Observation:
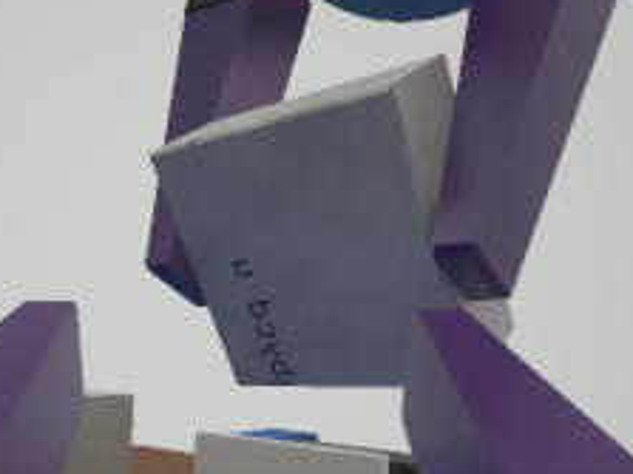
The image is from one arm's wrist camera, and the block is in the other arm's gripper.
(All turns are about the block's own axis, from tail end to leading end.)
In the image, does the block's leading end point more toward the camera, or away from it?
toward

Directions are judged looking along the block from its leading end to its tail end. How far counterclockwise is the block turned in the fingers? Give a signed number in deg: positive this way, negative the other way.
4
